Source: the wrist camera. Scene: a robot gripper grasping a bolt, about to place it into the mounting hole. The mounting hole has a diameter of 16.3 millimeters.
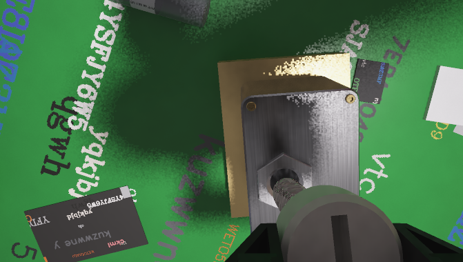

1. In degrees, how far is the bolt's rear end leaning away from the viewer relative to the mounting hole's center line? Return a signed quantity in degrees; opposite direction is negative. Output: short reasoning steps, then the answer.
Tip at [287, 192]
50 mm back along its center line: [308, 217]
If it were straight, that would be at [308, 260]
The difference has a component of 36.2 px toward the viewer
At about 2.44 px/mm, that's 36.2 / 2.44 = 14.8 mm
Its rear end leans asin(14.8 / 50) = 17° that way, so its tip points away from the viewer
So: -17
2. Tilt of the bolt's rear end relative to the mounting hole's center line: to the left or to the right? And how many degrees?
5° right
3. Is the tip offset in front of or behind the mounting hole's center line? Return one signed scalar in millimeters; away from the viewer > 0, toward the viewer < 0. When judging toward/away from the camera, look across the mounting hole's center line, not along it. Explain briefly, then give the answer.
Tip at [287, 192], mounting hole at [285, 183]
Gap along the axis ≈ 7.8 mm
Pushed straight in, it lands at [285, 185]
Its miss has a component of 1.7 px away from the viewer
Scale that way ≈ 1.68 px/mm
Offset = 1.7 / 1.68 = 1.0 mm
So: 1.0
